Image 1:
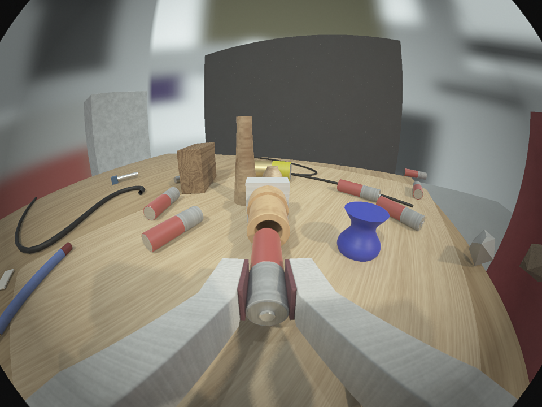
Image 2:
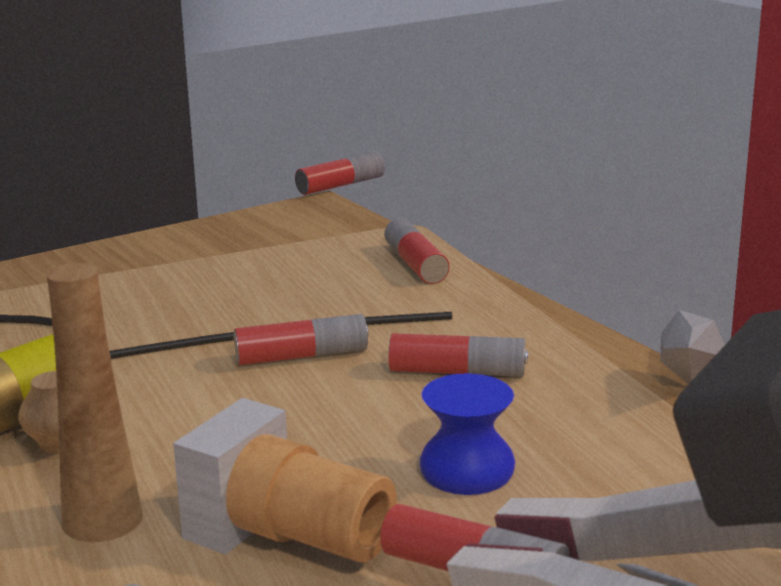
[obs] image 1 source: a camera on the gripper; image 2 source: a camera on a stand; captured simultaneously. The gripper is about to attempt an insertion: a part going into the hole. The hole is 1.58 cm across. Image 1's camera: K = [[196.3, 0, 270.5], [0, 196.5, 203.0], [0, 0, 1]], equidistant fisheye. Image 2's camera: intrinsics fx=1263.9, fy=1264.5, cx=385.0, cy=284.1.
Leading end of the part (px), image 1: (266,239)
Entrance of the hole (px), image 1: (268,232)
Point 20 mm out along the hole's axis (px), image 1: (269,254)
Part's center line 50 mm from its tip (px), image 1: (267,314)
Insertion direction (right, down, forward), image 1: [-0.03, -0.40, 0.92]
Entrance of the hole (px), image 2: (374,519)
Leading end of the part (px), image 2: (393,529)
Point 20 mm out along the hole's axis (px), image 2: (437,540)
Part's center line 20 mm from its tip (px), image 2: (456,545)
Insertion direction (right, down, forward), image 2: [-0.85, -0.18, 0.49]
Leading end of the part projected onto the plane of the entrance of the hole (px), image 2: (372,522)
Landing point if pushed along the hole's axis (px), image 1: (266,233)

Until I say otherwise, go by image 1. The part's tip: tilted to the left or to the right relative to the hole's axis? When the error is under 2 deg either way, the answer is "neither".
neither

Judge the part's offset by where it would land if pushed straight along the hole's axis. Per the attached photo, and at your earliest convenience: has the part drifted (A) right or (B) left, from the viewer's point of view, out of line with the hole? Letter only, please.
B

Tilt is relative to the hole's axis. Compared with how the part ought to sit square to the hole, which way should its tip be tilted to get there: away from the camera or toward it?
Toward it

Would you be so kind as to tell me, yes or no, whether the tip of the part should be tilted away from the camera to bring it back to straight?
No

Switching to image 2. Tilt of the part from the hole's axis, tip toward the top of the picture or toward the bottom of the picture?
Down

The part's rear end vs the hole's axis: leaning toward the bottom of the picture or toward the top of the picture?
Up
